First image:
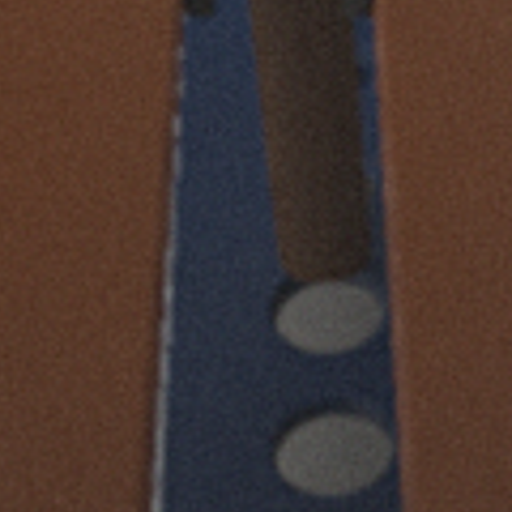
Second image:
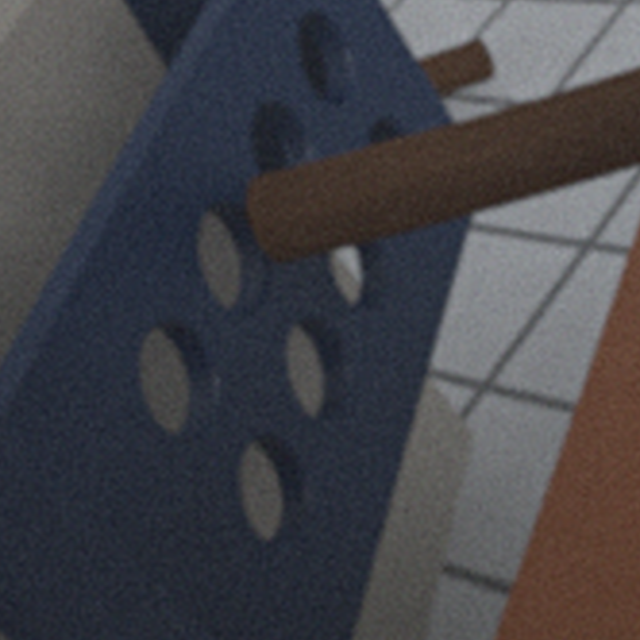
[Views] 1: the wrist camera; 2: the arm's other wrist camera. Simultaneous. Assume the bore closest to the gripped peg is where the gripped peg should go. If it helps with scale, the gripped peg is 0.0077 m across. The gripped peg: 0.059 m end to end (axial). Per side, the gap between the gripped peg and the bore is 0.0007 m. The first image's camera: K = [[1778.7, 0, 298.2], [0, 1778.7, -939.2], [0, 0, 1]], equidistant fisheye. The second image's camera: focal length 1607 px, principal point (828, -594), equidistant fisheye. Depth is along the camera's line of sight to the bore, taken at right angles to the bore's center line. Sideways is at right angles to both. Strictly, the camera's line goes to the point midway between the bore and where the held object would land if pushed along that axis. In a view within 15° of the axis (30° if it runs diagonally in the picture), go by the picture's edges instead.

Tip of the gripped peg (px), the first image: (325, 253)
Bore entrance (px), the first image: (328, 306)
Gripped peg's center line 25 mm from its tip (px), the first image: (303, 30)
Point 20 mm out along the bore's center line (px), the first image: (303, 164)
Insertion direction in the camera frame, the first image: [0.10, 0.96, 0.27]
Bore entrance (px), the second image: (235, 257)
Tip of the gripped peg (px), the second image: (270, 219)
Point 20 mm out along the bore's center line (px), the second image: (445, 222)
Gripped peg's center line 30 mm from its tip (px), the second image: (602, 127)
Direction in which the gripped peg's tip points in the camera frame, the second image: [-0.94, 0.34, -0.05]
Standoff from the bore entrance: 1.9 mm
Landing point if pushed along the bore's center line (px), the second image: (251, 223)
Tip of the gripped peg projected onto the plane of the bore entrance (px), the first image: (327, 265)
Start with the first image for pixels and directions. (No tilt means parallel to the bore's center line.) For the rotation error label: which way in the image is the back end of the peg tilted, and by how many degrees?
Right, 2.6°
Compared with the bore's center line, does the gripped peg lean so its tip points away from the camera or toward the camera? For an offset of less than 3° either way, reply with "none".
Toward
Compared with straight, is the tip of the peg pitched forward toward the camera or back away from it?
The tip is pitched forward toward the camera.
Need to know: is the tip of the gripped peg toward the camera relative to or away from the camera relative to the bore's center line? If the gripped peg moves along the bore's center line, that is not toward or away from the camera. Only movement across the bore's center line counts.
Away
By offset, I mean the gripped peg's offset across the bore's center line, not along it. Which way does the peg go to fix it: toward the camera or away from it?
Toward the camera, 4.4 mm.
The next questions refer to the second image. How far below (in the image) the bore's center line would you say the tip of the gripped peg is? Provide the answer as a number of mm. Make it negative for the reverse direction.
-2.7
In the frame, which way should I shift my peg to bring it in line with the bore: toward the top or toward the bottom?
bottom
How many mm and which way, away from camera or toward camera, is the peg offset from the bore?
3.5 mm away from the camera.
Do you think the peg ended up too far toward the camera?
No
